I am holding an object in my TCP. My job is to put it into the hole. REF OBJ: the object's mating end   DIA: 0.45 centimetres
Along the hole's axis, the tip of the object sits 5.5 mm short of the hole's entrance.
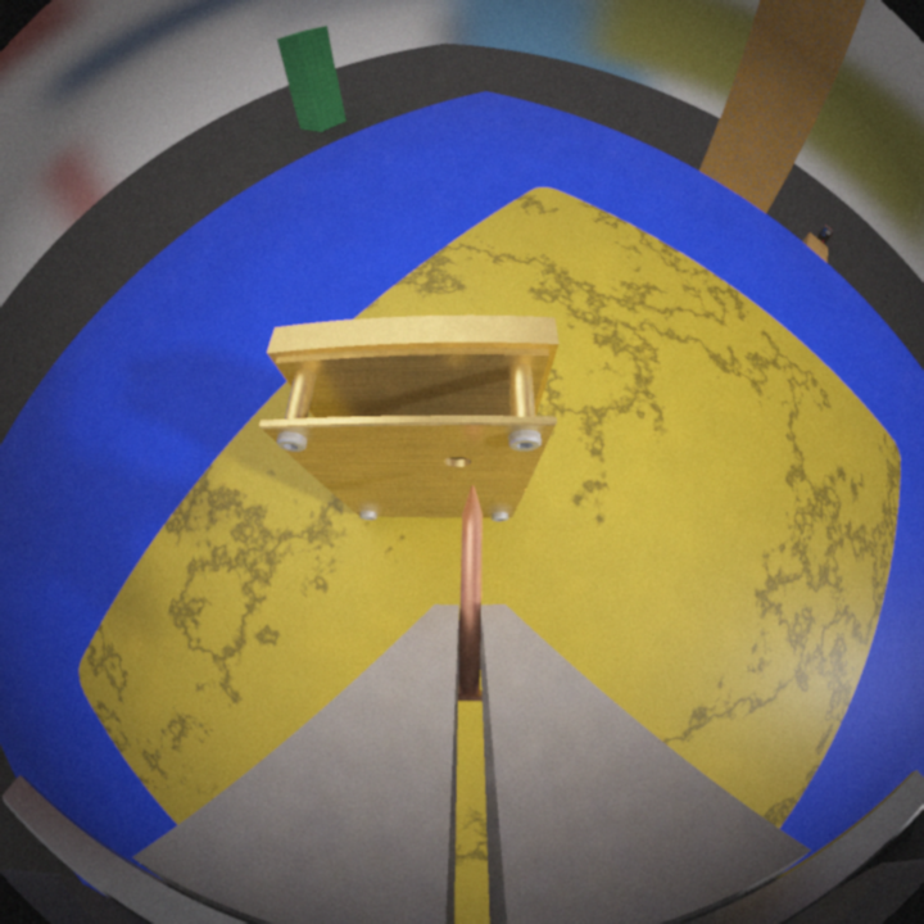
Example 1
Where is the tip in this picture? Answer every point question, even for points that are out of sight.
(472, 486)

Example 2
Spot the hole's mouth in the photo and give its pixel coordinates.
(457, 461)

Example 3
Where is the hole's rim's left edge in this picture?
(444, 461)

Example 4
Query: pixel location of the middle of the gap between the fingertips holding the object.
(469, 625)

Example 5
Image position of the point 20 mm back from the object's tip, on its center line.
(471, 573)

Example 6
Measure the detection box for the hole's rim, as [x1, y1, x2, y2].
[444, 456, 471, 466]

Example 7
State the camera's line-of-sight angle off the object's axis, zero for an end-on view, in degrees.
68°

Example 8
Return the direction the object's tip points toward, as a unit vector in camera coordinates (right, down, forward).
[0.02, -0.91, 0.42]

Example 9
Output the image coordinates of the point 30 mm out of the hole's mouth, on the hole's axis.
(456, 595)

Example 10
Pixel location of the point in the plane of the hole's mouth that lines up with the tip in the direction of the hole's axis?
(472, 463)

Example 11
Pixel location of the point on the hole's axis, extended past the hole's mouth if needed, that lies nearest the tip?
(457, 484)

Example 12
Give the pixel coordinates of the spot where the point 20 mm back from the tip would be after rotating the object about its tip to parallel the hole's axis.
(472, 574)

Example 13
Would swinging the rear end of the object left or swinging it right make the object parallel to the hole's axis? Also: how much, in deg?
Right, 1°

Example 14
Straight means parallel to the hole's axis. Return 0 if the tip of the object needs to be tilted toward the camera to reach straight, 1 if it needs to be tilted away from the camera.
0

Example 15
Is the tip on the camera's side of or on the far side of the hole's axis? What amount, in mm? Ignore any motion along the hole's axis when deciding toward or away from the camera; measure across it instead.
Far side, 1 mm
